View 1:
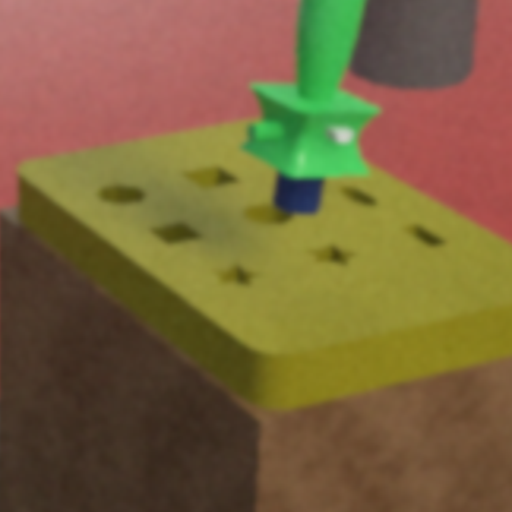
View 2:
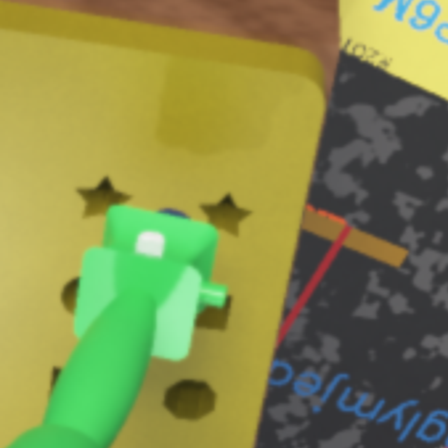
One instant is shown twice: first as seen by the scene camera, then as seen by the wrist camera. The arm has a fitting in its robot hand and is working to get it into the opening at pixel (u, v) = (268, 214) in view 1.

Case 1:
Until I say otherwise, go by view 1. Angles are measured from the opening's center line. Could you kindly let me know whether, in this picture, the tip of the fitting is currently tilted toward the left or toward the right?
The tip is tilted toward the left.

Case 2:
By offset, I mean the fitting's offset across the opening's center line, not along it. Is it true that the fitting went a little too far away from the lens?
No

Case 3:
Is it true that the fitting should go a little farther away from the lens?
Yes

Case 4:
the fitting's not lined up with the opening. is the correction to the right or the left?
to the left

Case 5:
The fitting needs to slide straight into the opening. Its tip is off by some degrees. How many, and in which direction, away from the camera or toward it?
7 degrees, toward the camera.

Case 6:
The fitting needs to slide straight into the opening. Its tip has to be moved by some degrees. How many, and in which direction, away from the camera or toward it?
7 degrees, away from the camera.

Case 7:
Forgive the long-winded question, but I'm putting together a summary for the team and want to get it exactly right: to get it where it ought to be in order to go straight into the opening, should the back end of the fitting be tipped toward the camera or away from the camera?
Toward
